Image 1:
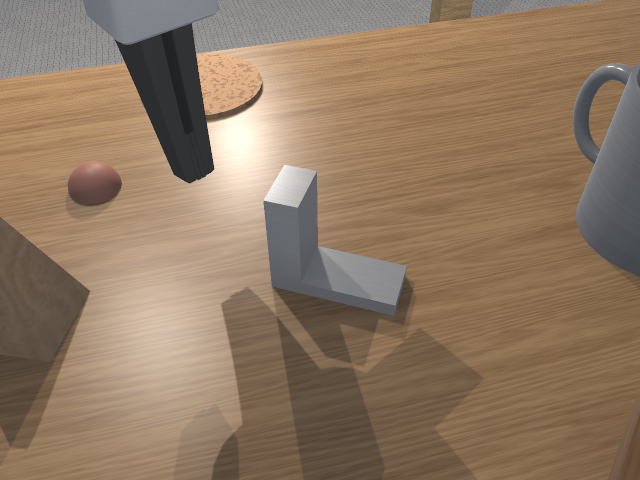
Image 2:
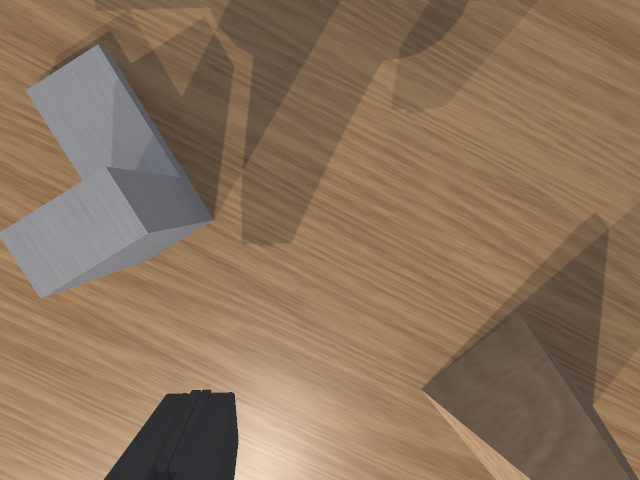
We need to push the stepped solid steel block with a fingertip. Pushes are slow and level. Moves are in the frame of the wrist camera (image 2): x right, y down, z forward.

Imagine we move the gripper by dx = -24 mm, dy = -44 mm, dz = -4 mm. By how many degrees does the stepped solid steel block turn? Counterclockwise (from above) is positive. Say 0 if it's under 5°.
0

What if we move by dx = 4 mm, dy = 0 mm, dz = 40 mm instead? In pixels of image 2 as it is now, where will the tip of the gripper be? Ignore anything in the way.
(243, 370)

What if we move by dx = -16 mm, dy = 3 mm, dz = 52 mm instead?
(196, 368)
